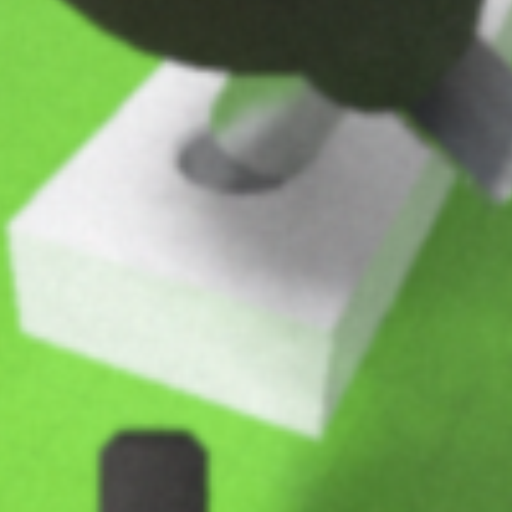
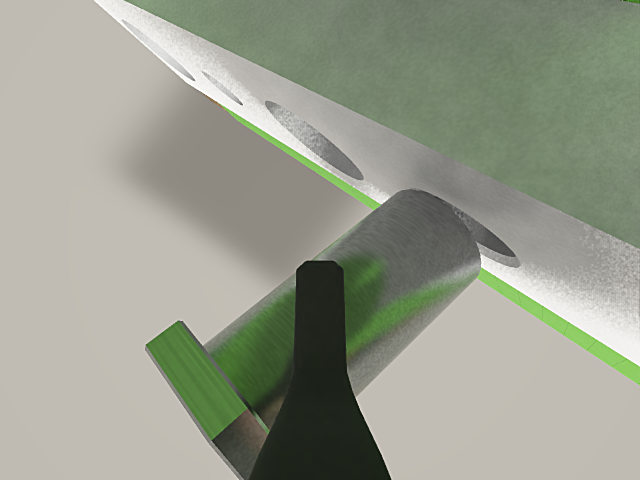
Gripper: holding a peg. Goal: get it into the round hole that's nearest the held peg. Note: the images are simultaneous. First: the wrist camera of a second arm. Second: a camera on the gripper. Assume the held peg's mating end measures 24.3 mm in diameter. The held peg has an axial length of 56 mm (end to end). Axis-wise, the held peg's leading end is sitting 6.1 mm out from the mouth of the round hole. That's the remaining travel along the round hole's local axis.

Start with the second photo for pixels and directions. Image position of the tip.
(430, 238)
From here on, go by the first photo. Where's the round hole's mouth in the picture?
(238, 154)
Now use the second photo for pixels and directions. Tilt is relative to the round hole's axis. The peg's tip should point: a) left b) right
a
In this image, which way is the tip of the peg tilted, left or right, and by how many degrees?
Right, 9 degrees
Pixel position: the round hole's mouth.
(461, 228)
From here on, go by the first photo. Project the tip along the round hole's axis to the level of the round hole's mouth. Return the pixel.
(261, 154)
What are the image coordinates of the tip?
(262, 130)
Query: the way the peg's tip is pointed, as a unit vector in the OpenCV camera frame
[-0.36, 0.52, 0.78]
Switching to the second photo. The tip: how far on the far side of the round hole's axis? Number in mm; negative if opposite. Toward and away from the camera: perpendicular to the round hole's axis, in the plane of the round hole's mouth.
-3.2
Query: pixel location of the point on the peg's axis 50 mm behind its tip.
(240, 406)
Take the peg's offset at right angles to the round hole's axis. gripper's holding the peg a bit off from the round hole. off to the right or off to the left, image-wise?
to the left
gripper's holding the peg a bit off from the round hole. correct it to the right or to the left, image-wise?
to the right
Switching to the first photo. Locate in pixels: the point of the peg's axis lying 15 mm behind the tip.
(295, 82)
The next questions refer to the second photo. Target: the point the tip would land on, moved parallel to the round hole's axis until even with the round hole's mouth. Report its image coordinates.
(448, 215)
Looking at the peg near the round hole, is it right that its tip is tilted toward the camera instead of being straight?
No
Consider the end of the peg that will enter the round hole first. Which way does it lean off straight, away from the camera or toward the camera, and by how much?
Away from the camera, 25°
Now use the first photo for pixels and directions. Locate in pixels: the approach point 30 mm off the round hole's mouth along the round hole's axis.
(241, 28)
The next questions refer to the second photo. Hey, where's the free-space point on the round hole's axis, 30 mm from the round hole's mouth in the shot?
(376, 338)
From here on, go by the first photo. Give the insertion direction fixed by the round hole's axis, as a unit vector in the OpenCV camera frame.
[0.02, 0.73, 0.68]
